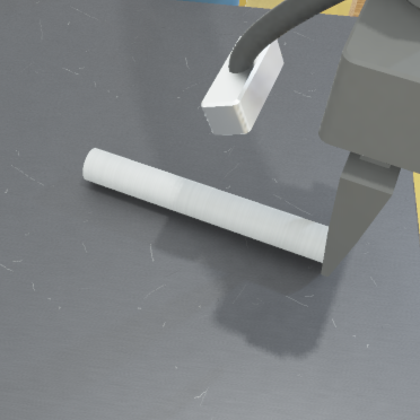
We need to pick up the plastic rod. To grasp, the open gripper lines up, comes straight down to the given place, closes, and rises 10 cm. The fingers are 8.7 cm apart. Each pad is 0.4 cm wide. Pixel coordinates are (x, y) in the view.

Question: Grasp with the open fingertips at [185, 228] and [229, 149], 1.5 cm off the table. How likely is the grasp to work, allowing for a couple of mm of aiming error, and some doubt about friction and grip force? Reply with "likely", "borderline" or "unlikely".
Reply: likely
